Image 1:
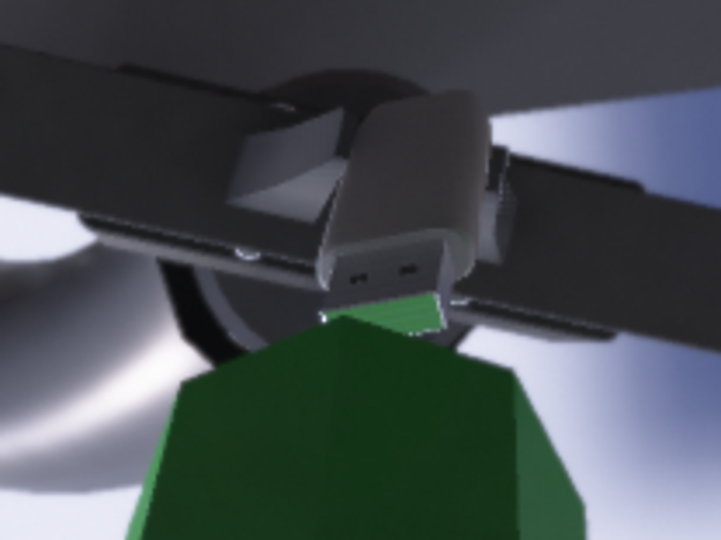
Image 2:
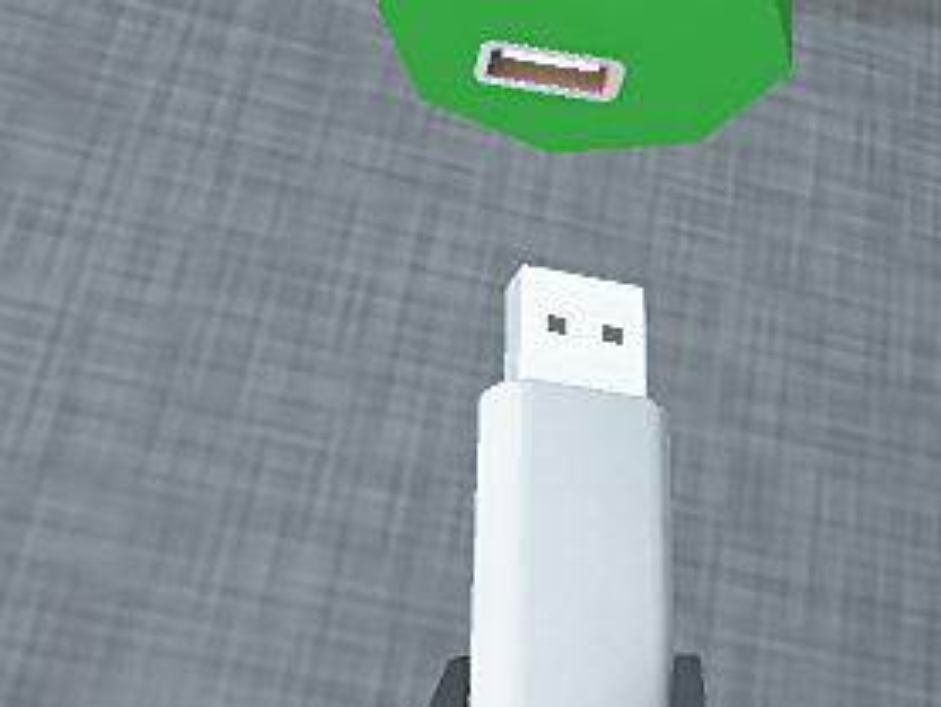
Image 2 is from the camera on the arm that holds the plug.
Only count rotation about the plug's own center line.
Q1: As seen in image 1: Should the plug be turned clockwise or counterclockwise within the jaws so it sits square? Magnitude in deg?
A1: Clockwise, 27°

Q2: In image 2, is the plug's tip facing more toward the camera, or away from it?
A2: Away
